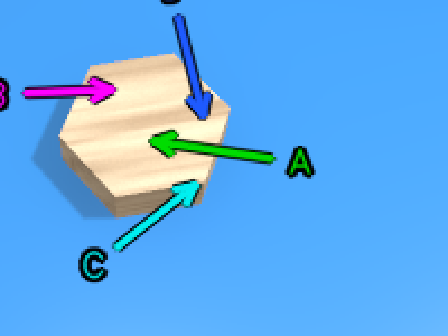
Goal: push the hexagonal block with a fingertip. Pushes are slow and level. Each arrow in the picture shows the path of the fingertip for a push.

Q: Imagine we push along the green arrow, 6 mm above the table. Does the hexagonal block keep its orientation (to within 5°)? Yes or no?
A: Yes
